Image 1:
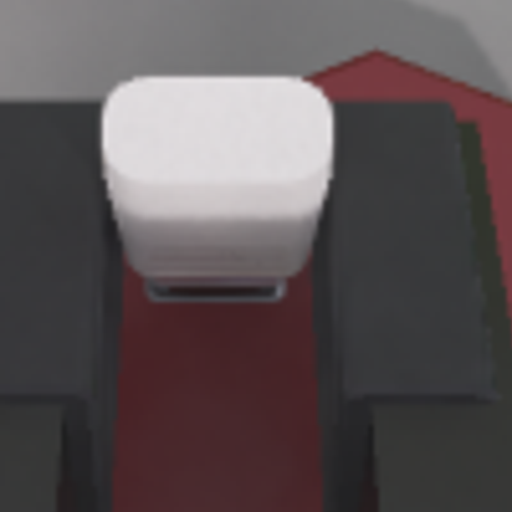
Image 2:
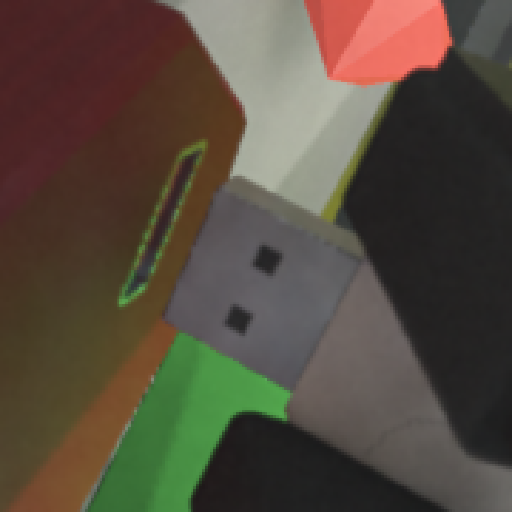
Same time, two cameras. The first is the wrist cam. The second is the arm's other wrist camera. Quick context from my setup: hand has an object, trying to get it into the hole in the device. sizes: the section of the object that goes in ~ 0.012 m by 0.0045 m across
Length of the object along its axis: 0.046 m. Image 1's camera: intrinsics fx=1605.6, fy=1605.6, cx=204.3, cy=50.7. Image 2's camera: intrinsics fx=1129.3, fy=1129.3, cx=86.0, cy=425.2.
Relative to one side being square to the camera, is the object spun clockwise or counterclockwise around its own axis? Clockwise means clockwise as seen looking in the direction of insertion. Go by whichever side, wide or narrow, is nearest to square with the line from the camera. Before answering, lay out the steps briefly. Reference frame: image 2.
Across its tip, its midline runs from (169, 312) to (227, 178)
Square to the camera, that would run from (160, 316) to (235, 177)
So it's rolled about 22° counterclockwise
Answer: counterclockwise
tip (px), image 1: (217, 264)
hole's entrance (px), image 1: (214, 271)
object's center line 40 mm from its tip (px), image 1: (217, 152)
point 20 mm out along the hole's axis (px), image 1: (214, 225)
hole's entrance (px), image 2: (161, 224)
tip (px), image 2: (197, 247)
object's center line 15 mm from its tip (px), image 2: (370, 340)
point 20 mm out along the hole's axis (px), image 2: (391, 348)
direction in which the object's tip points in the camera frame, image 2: [-0.84, -0.50, 0.21]
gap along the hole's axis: 3.4 mm
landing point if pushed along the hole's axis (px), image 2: (160, 227)
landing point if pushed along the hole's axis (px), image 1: (217, 271)
